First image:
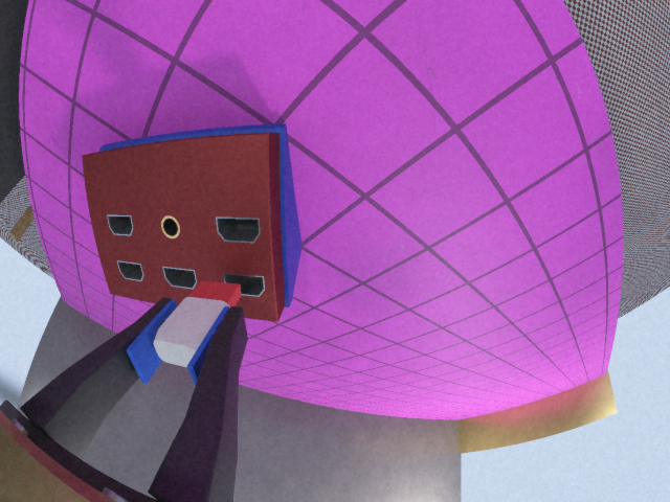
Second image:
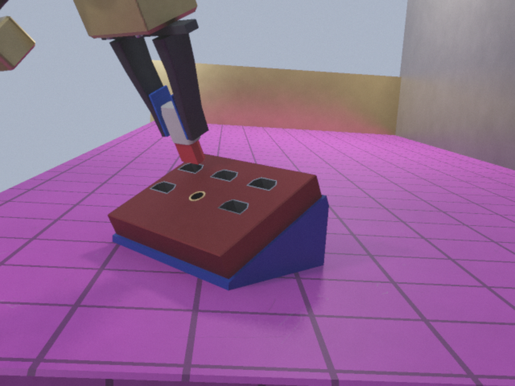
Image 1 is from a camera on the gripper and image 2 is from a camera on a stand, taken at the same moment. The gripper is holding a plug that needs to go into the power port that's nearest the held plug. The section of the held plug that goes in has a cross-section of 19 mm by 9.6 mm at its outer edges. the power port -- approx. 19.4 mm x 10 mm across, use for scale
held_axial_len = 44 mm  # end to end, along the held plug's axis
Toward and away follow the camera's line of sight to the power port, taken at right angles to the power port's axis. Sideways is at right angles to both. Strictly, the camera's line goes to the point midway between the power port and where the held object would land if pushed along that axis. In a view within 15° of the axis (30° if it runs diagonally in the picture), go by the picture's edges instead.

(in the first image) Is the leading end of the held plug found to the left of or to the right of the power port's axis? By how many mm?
left, 6.4 mm
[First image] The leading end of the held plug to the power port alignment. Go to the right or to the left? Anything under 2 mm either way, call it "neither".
right
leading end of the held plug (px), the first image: (222, 291)
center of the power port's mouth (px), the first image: (244, 285)
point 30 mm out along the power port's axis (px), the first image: (218, 322)
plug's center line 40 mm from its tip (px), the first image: (181, 348)
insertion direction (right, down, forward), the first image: [0.07, -0.34, 0.94]
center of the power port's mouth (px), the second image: (191, 167)
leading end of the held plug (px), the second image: (194, 159)
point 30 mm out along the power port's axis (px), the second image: (178, 131)
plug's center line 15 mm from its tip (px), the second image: (187, 141)
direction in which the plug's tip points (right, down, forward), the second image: [0.29, 0.84, 0.46]
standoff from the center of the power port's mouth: 8.0 mm
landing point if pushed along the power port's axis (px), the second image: (198, 169)
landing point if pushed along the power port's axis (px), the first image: (228, 282)
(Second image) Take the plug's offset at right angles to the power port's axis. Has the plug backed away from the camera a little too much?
No
